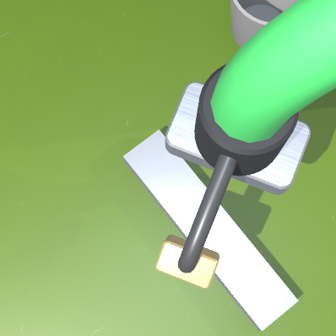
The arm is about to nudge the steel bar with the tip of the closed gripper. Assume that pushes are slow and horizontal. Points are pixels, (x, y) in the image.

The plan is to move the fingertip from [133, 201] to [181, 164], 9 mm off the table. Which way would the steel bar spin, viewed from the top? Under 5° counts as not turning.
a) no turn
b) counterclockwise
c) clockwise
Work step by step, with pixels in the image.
In the image, it goes mostly right.
The center of mass is at [207, 228].
The push's line passes above the center of mass.
Pushing right, above the center of mass, turns it clockwise.
Answer: c
